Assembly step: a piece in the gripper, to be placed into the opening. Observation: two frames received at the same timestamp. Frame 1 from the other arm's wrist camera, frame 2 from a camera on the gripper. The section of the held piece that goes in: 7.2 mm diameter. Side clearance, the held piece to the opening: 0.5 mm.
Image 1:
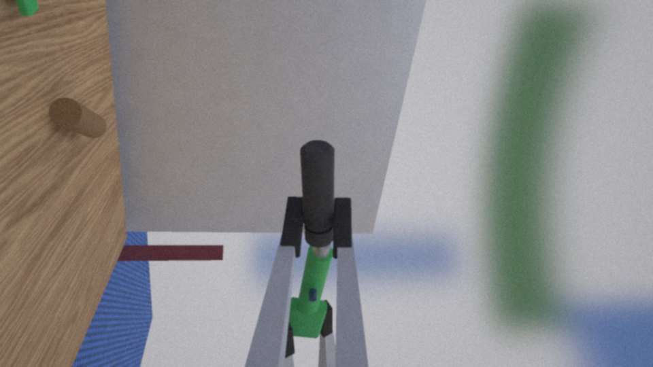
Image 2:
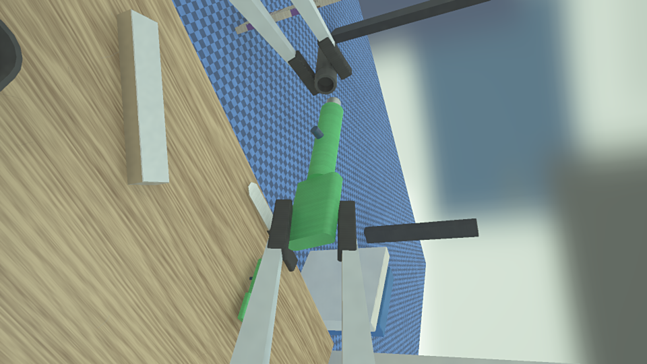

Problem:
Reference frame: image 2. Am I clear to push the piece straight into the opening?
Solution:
Not yet. Tilt the piece's back end 5.0° to the right and 9.1° nearer to the camera, pivoting on its tip. Move the piece 0.44 cm to the left and 0.46 cm nearer to the camera. Then push it straight in.
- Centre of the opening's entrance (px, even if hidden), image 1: (319, 237)
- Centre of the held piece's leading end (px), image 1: (322, 242)
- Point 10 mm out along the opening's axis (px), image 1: (319, 254)
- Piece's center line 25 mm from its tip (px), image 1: (314, 275)
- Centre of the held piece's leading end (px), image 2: (333, 102)
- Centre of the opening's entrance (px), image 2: (325, 84)
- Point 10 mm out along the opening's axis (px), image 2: (324, 94)
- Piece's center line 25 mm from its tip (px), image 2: (327, 137)
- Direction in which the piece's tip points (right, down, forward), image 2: [0.13, -0.76, 0.63]
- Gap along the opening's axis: 0.92 cm
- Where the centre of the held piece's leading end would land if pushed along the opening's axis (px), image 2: (333, 93)
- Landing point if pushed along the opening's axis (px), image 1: (322, 226)
